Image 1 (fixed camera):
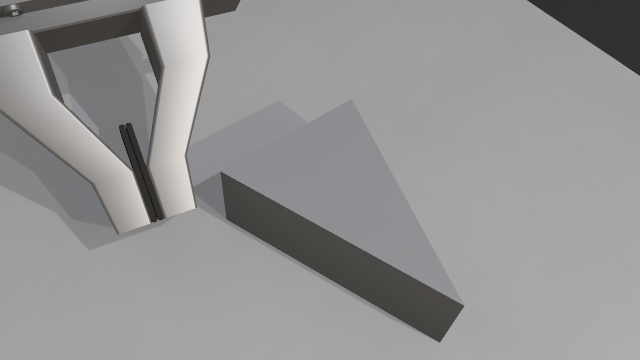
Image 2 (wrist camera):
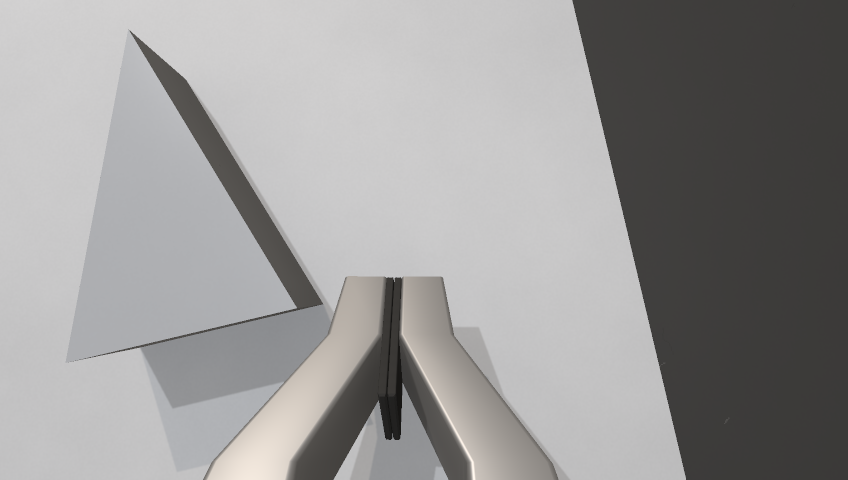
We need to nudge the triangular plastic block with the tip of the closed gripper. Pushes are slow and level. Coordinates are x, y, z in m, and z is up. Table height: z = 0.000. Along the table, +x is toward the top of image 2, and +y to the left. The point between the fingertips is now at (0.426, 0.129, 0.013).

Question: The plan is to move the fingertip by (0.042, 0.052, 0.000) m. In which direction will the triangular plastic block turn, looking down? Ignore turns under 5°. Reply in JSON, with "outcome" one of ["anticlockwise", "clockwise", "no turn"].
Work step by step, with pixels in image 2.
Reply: The push goes from (396, 305) to (201, 144).
In image 2, it goes mostly left.
The center of mass is at (192, 234).
The push's line passes above the center of mass.
Pushing left, above the center of mass, turns it counterclockwise.
Answer: {"outcome": "anticlockwise"}

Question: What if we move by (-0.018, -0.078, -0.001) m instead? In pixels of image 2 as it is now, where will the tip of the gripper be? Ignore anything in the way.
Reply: (708, 378)
